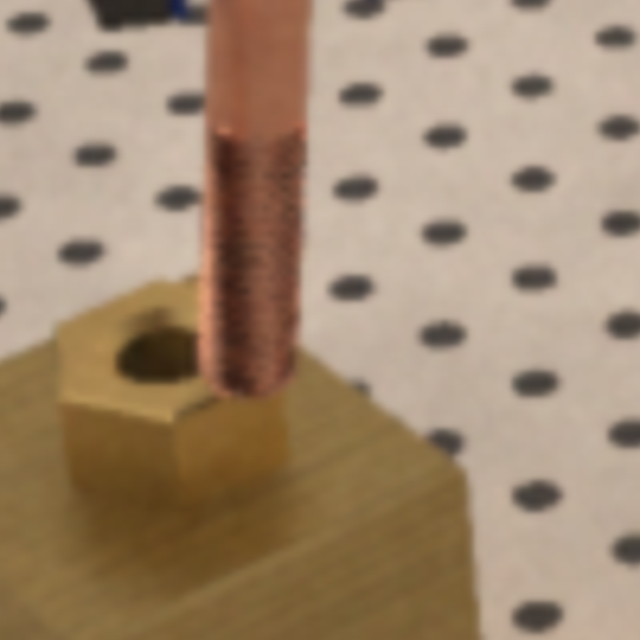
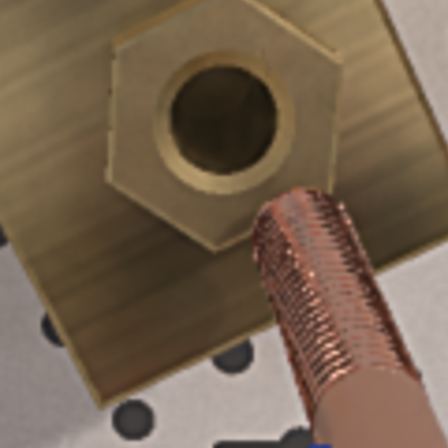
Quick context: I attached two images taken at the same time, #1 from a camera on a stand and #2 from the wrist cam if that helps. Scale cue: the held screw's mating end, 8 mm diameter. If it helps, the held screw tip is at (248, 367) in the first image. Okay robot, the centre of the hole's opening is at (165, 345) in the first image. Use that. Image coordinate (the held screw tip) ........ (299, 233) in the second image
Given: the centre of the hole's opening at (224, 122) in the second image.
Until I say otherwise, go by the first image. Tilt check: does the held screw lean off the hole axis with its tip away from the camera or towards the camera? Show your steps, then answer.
If it were straight, the held screw would be seen about 55° from end-on
It's seen about 42° from end-on
Its back end leans 55 - 42 = 13° towards the camera, so its tip points away from the camera
Answer: away
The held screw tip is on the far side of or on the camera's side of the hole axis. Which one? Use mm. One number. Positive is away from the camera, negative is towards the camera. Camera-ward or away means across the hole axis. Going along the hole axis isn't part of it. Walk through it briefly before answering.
Tip at (248, 367), hole at (165, 345)
Gap along the axis ≈ 2.3 mm
Pushed straight in, it lands at (251, 390)
Its miss has a component of 55.8 px towards the camera
Scale that way ≈ 7.05 px/mm
Offset = 55.8 / 7.05 = 7.9 mm
Answer: -7.9
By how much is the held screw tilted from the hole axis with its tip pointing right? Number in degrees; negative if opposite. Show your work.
Tip at (248, 367)
30 mm back along its center line: (256, 100)
If it were straight, that would be at (212, 49)
The difference has a component of 37.5 px right
At about 13.29 px/mm, that's 37.5 / 13.29 = 2.8 mm
Its back end leans asin(2.8 / 30) = 5° that way, so its tip points left
Answer: -5
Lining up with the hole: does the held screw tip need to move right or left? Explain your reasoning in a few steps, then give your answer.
Tip at (248, 367), hole at (165, 345)
Gap along the axis ≈ 2.3 mm
Pushed straight in, it lands at (251, 390)
Its miss has a component of 79.3 px right
Scale that way ≈ 12.54 px/mm
Offset = 79.3 / 12.54 = 6.3 mm
Answer: left
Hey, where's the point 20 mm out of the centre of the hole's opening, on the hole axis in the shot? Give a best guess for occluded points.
(139, 139)
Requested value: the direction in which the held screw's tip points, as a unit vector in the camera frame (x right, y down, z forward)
[-0.14, 0.70, 0.70]
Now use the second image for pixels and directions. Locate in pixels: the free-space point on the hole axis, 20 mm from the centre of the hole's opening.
(238, 162)
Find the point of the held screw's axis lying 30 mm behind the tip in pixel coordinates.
(373, 423)
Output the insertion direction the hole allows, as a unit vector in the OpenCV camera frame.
[0.01, -0.32, 0.95]
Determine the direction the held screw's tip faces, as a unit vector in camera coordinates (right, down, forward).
[-0.07, -0.52, 0.85]
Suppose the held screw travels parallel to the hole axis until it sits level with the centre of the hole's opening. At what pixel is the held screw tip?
(297, 227)
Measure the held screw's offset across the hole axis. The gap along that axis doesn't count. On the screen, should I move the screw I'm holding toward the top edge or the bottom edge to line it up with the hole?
top
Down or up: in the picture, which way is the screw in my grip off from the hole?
down
